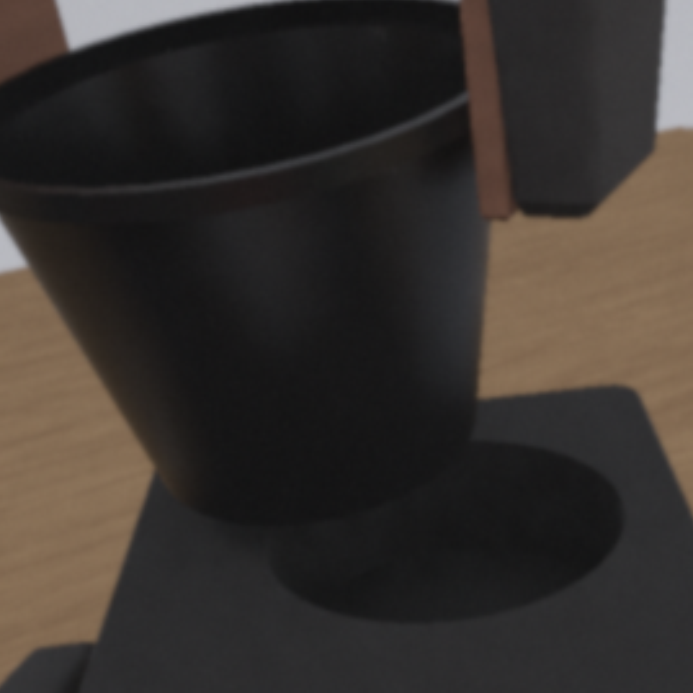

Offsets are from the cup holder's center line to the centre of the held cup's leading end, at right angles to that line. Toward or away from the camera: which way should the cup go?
Toward the camera

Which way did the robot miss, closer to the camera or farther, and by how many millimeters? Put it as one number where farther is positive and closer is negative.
+9.9 mm

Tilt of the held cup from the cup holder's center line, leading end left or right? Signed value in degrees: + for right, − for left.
3

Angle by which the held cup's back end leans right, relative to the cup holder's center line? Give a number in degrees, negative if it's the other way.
-3

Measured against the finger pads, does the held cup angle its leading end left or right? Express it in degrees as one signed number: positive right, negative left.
-1

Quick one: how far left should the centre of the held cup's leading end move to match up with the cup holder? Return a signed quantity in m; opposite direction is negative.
-0.0103

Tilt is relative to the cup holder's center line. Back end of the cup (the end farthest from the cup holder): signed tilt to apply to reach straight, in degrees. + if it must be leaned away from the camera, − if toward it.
6°

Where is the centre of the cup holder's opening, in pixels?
[443, 521]

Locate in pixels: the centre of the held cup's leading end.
[318, 430]

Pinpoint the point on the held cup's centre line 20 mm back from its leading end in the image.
[268, 225]

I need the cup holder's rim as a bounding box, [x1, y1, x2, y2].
[264, 441, 624, 623]

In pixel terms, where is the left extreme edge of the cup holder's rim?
[264, 546]

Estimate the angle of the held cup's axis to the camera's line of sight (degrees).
60 degrees

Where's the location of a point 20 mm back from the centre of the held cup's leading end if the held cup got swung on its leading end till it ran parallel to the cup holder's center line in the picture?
[280, 215]

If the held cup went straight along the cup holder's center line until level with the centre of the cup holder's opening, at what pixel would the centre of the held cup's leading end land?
[328, 486]

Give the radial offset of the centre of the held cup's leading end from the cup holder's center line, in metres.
0.0143 m
